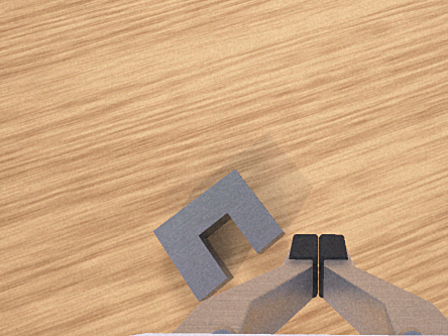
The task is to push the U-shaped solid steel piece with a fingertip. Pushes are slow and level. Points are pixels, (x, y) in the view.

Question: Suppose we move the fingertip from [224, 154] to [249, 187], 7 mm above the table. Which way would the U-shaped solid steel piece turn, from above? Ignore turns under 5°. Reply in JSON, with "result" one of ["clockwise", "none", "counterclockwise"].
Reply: {"result": "clockwise"}

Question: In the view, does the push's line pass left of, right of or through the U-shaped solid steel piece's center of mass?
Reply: Right of it

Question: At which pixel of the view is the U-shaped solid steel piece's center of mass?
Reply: [219, 229]
